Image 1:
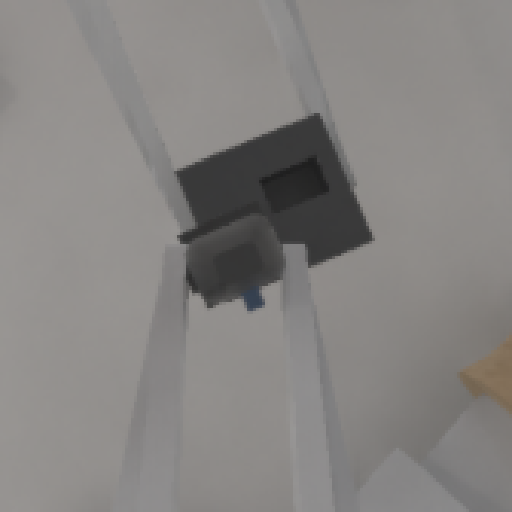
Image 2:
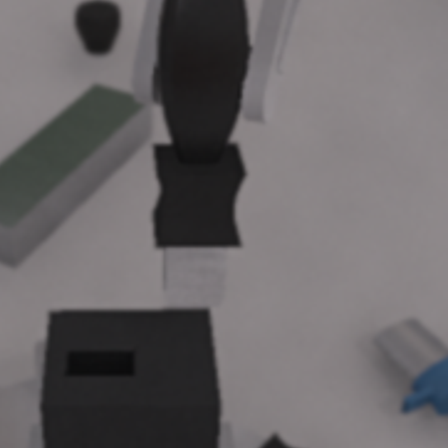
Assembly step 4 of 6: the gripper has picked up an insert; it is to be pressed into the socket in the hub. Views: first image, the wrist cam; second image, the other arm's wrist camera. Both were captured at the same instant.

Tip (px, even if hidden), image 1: [229, 249]
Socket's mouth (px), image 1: [294, 184]
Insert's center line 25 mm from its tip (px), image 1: [232, 254]
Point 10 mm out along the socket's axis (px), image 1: [297, 179]
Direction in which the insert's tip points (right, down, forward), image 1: [-0.03, 0.11, 0.99]
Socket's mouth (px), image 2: [100, 362]
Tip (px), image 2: [193, 300]
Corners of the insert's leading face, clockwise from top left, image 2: [168, 294], [215, 293], [217, 307], [170, 308]
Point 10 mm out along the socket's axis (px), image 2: [98, 317]
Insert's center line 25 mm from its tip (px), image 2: [197, 170]
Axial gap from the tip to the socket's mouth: 8.1 mm
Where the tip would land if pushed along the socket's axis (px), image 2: [191, 336]
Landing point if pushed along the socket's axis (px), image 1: [229, 251]
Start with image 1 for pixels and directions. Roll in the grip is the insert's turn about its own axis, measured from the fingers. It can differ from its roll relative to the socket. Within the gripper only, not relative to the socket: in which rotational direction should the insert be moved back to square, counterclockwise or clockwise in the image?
Clockwise
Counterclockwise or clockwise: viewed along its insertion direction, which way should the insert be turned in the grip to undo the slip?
It should be turned clockwise in the grip.
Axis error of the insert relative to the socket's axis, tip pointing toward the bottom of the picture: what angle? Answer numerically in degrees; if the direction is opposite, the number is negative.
-4
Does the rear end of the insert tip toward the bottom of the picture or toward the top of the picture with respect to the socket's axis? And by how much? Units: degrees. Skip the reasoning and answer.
4° down
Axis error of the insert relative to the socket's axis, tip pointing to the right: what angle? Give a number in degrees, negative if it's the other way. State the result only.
-1
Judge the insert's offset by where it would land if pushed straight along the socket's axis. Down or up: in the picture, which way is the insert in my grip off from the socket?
down
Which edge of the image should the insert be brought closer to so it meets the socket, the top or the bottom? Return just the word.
top
